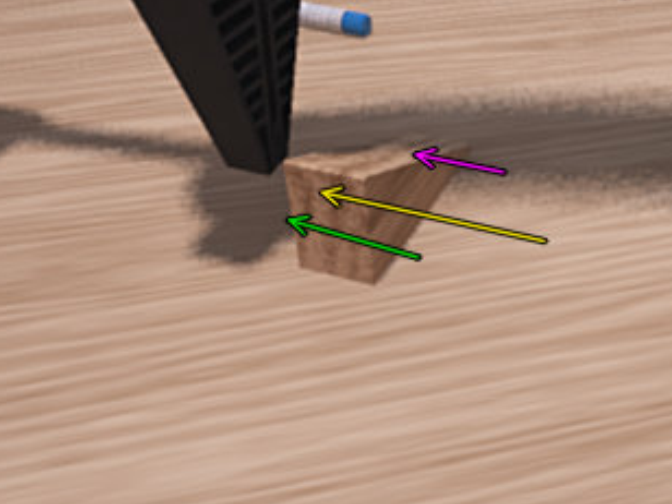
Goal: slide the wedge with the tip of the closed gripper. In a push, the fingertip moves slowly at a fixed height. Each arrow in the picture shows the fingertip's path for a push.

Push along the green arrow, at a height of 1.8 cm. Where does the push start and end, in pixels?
From (418, 257) to (289, 220)

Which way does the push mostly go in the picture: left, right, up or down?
left

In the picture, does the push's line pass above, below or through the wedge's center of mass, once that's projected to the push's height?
Below it

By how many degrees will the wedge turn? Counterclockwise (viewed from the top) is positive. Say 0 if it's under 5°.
-43
